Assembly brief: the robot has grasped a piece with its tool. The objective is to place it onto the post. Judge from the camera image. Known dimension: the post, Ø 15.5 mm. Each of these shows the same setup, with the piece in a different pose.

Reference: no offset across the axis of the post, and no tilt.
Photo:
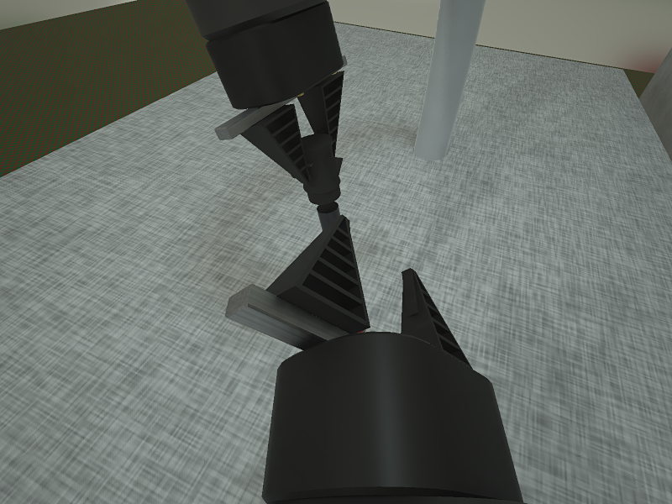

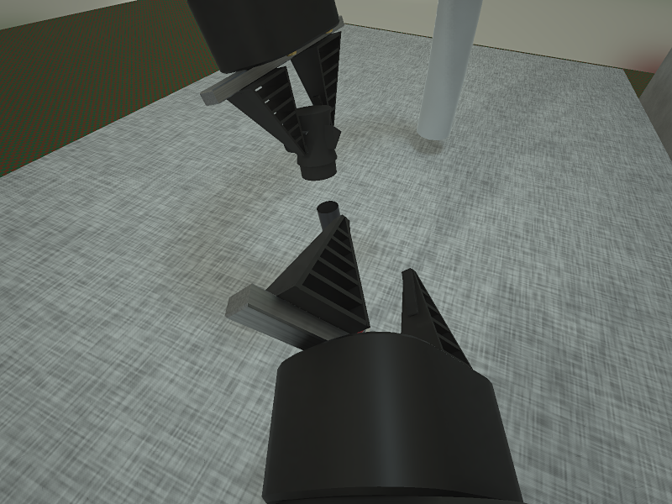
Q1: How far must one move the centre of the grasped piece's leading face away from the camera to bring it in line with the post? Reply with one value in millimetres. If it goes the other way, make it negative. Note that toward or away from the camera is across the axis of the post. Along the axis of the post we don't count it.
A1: 6.3

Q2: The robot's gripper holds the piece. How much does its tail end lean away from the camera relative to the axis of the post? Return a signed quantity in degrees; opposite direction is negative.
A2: 7

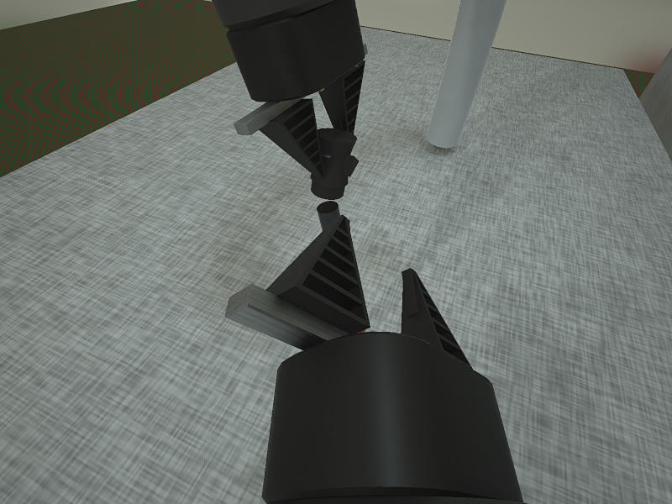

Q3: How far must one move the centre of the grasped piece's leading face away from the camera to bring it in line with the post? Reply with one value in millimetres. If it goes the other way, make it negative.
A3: 1.8

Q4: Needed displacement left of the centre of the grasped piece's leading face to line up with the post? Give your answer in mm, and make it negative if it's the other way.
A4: 2.2

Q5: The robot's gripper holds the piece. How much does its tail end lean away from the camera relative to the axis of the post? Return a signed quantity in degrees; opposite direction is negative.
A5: 1

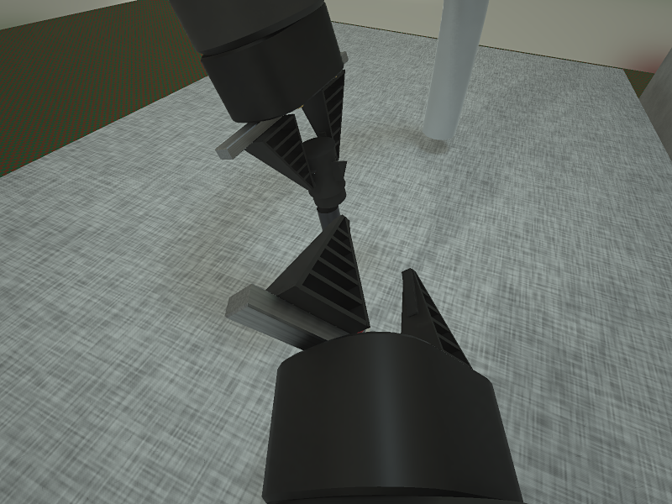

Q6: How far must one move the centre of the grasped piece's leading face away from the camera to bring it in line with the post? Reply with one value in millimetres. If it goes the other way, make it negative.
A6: 2.8

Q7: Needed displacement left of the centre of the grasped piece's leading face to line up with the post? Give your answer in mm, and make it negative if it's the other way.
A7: 3.3

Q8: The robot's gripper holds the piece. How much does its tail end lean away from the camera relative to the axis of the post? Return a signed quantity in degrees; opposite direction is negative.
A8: -4

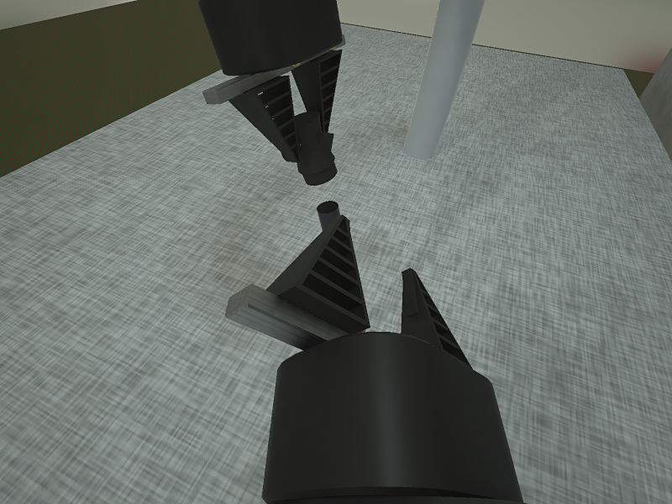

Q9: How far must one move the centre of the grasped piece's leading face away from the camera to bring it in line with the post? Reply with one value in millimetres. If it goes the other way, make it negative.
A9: -1.5

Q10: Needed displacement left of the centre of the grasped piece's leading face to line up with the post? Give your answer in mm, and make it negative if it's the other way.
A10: 0.8

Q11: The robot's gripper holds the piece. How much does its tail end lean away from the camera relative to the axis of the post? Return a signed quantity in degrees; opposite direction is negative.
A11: 1
